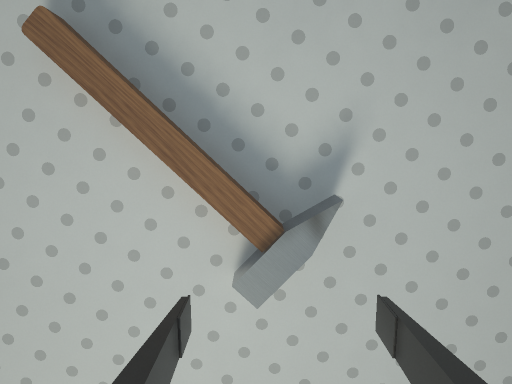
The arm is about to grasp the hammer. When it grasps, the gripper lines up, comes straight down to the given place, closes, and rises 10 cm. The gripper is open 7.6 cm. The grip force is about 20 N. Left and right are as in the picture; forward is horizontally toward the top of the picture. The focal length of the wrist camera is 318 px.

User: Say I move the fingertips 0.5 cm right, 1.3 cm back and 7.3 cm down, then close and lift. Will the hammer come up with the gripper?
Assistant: Yes.

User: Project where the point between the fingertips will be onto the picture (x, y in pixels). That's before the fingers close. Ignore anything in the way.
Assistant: [282, 272]

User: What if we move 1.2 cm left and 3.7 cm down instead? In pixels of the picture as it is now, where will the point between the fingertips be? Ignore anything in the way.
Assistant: [255, 275]

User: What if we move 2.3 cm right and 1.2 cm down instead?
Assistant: [332, 299]

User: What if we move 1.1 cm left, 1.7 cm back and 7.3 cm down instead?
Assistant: [257, 278]
